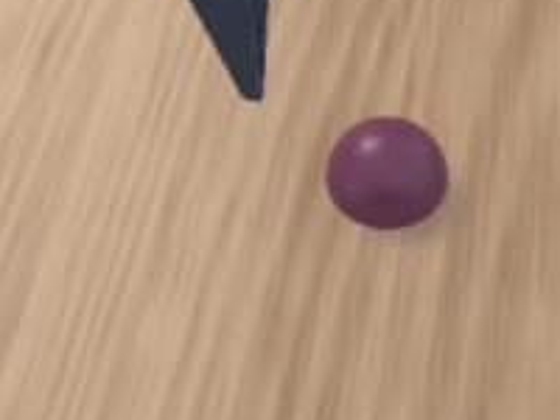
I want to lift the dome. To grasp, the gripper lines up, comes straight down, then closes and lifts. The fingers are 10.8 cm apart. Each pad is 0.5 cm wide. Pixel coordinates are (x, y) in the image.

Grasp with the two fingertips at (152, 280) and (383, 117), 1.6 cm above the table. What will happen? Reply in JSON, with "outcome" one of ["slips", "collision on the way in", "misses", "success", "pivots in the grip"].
{"outcome": "collision on the way in"}
